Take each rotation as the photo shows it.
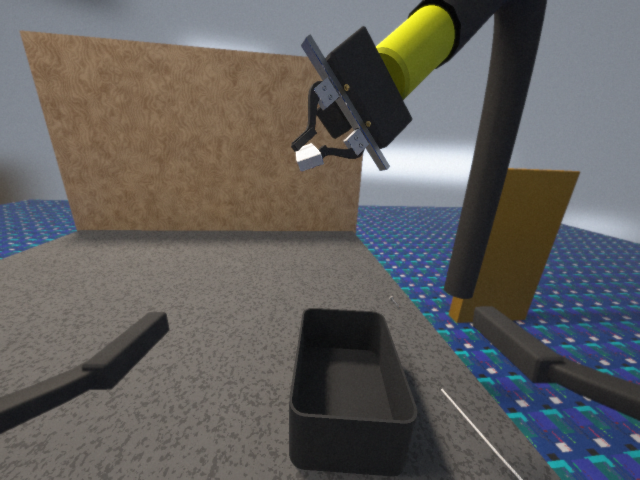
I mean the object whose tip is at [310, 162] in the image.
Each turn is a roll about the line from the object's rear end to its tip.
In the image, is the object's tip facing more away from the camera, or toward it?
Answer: toward
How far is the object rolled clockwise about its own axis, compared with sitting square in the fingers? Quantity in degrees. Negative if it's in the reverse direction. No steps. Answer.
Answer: 20
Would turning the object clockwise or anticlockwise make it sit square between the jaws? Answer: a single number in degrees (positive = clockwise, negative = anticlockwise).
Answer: -20
